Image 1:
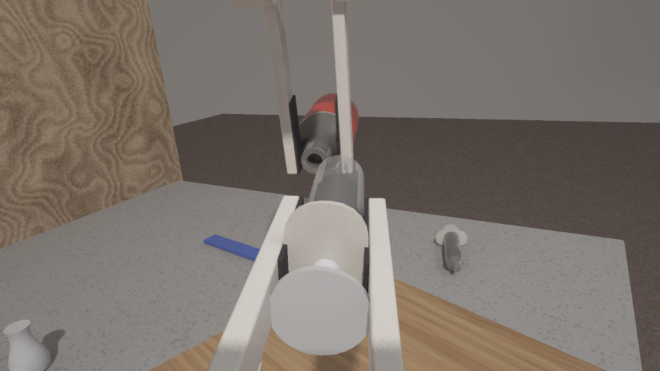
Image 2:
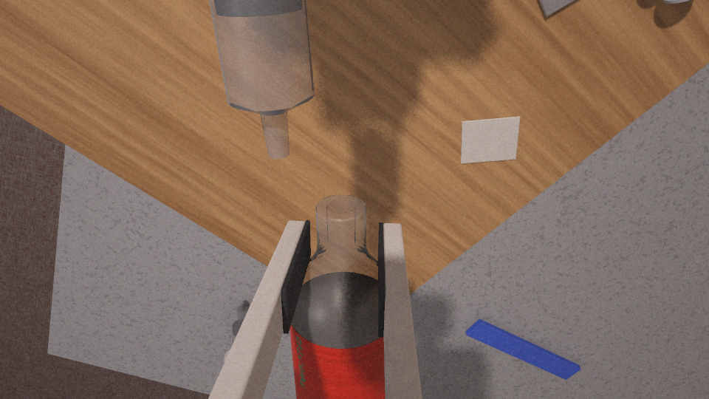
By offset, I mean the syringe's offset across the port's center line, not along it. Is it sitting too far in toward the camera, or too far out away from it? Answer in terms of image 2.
Too far in toward the camera
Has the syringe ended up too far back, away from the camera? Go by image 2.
No
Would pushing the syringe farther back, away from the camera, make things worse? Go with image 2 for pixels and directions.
No
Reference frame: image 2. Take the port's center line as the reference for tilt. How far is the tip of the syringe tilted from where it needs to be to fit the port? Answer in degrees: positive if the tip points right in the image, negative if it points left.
+2°
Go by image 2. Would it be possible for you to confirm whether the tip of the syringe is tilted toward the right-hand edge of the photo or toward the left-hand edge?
It is tilted toward the right-hand edge.
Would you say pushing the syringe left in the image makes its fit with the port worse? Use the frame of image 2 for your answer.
Yes
